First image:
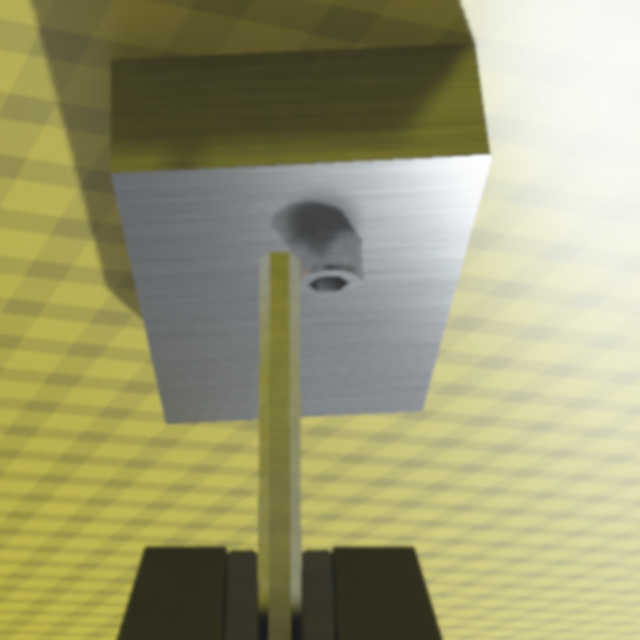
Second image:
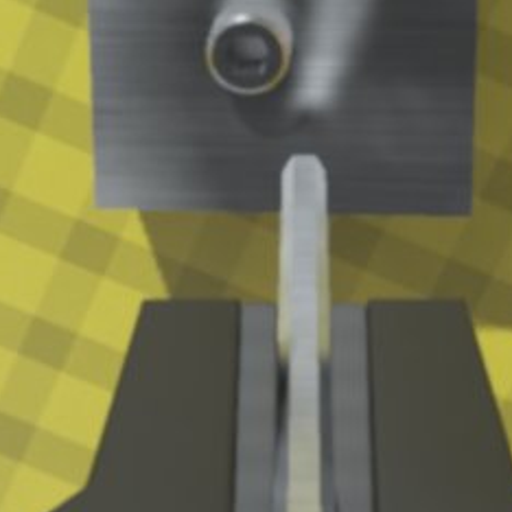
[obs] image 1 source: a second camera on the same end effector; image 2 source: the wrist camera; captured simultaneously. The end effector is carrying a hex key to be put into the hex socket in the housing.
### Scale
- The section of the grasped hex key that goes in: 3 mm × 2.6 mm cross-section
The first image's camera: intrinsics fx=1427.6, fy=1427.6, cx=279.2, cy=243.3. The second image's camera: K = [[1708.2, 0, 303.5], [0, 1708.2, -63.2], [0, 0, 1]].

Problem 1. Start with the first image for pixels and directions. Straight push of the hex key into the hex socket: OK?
No. Tilt the hex key's tail end 3.1 degrees to the right, pivoting on its tip. Shift the hex key 0.0037 m to the right and 0.0084 m further from the camera. Then guide it straight in.
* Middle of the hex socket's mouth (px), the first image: (328, 284)
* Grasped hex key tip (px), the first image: (279, 257)
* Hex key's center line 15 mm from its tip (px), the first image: (279, 444)
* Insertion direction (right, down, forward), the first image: [-0.05, -0.90, 0.44]
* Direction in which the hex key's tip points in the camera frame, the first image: [0.00, -0.90, 0.44]
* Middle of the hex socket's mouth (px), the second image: (247, 56)
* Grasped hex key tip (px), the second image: (304, 170)
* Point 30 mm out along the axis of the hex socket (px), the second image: (200, 240)
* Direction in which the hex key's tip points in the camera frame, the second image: [0.00, -0.27, 0.96]
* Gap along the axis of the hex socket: 0.0012 m
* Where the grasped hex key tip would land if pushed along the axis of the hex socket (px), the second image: (304, 163)
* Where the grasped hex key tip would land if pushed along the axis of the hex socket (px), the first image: (278, 242)
